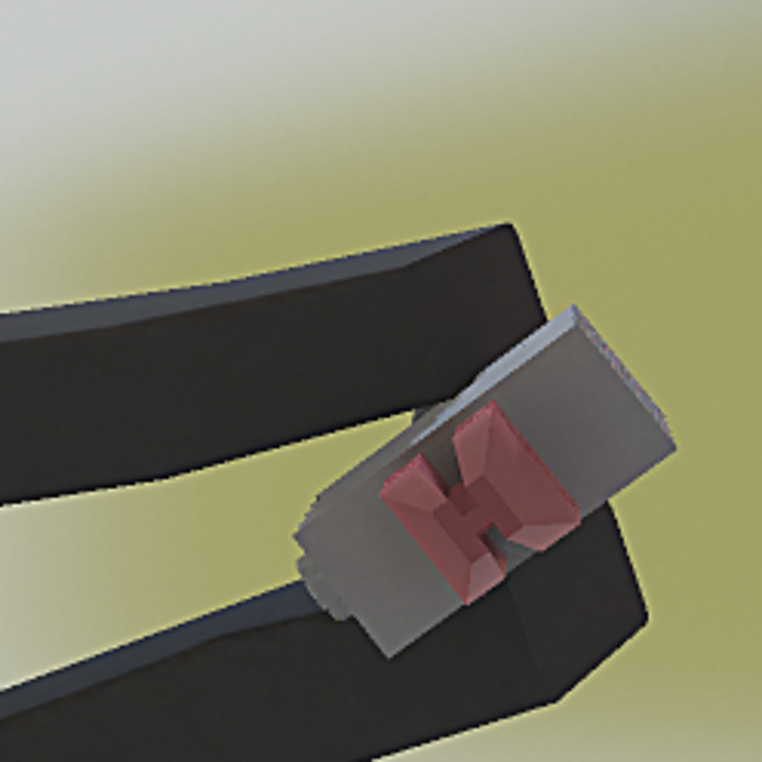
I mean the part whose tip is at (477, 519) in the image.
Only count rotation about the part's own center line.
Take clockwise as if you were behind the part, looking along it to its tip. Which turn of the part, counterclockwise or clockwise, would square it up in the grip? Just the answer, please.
Counterclockwise
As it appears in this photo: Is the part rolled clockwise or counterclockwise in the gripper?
Counterclockwise
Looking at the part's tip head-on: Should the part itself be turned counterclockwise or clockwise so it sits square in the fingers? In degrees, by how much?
19.5° clockwise
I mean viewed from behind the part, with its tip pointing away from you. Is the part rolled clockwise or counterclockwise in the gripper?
Clockwise
